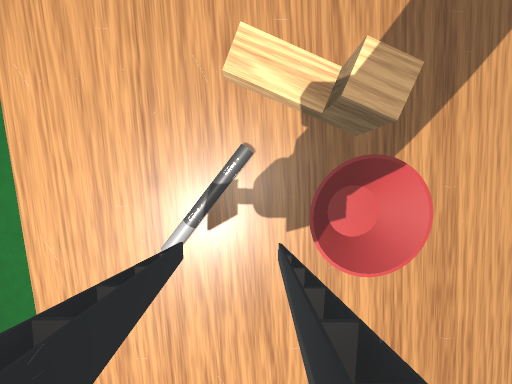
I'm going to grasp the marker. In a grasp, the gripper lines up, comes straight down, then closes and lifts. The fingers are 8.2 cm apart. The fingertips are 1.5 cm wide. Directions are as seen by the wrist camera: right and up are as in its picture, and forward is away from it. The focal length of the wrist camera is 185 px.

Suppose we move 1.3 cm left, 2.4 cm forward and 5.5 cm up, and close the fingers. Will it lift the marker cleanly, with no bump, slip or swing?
No

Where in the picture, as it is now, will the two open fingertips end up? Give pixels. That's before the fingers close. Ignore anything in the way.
(179, 186) and (261, 188)

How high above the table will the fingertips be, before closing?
2.1 cm
